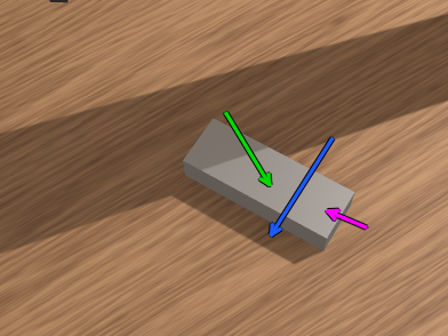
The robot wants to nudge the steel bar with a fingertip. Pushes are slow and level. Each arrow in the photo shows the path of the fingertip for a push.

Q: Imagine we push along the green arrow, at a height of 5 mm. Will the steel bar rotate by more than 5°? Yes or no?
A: Yes
